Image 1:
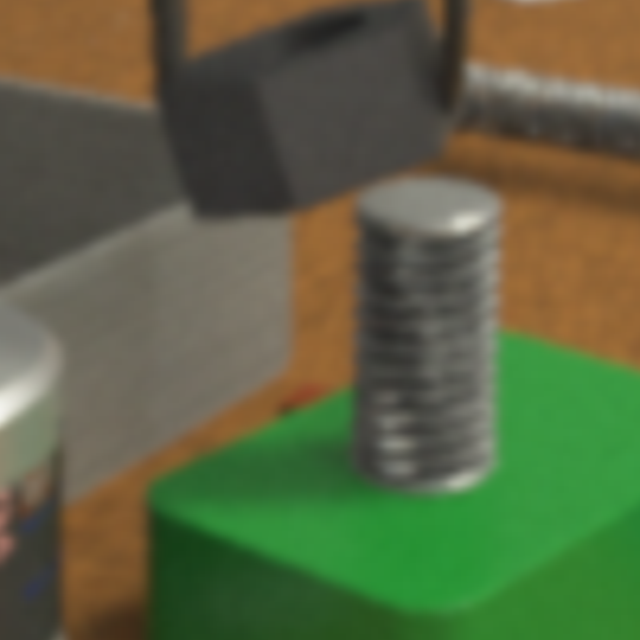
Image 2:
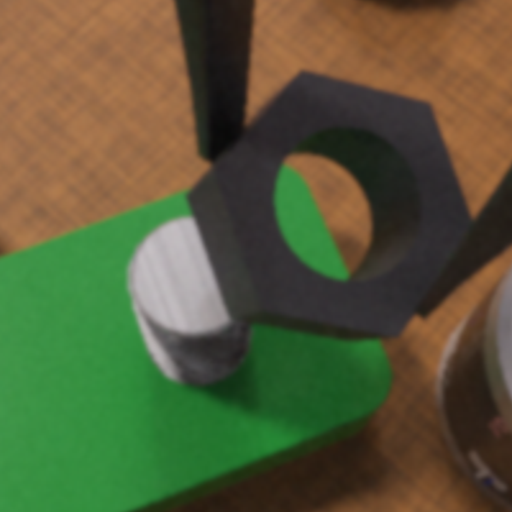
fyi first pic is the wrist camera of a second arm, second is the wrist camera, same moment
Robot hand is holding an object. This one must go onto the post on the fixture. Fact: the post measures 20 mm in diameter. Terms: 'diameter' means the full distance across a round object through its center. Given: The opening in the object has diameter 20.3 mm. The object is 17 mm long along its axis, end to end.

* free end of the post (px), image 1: (427, 201)
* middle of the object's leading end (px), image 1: (332, 167)
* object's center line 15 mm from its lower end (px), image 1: (296, 56)
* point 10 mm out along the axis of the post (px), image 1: (429, 128)
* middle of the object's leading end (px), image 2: (306, 222)
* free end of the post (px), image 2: (193, 274)
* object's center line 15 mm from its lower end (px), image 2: (344, 205)
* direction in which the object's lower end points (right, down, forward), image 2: [-0.26, 0.12, 0.96]
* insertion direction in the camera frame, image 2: [-0.01, 0.32, 0.95]
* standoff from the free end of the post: 9 mm
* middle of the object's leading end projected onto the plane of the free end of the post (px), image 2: (301, 242)
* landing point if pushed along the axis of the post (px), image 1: (331, 232)
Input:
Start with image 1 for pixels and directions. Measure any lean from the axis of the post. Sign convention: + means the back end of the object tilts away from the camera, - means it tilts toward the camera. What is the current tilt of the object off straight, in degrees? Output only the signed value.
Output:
+4
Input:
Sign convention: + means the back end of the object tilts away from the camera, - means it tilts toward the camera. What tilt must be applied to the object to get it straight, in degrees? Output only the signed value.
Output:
-4
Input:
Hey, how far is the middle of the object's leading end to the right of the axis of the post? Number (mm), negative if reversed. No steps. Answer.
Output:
-12
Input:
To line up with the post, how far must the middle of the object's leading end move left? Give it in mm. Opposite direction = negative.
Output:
-12
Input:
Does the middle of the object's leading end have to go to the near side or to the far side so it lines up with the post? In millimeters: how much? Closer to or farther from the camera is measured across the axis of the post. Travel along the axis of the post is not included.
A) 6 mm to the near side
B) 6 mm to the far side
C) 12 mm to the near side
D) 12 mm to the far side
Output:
D
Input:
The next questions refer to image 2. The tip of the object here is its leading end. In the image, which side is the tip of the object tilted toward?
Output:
Left
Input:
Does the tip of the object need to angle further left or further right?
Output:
Further right
